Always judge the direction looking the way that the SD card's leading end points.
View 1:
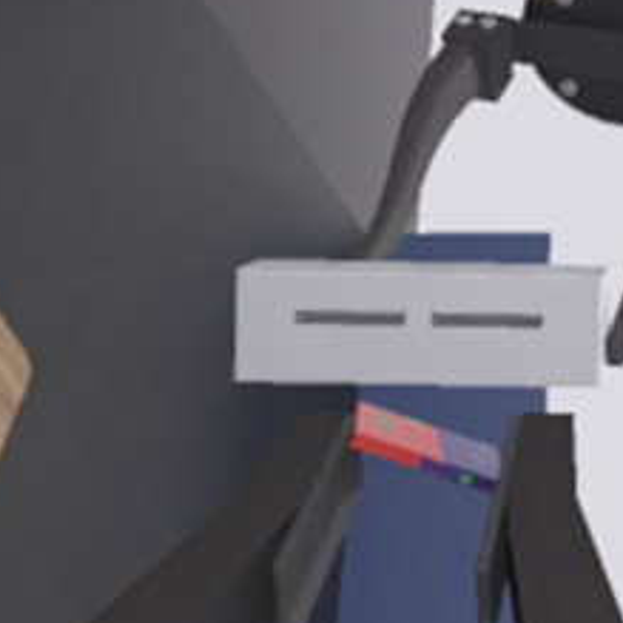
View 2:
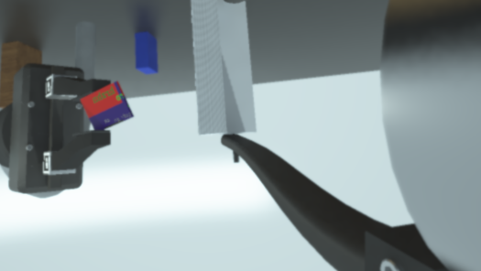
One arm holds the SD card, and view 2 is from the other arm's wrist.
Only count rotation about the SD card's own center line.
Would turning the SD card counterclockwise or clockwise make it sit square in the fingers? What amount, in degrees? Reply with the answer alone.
20.6° counterclockwise

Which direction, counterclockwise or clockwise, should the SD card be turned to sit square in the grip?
Counterclockwise
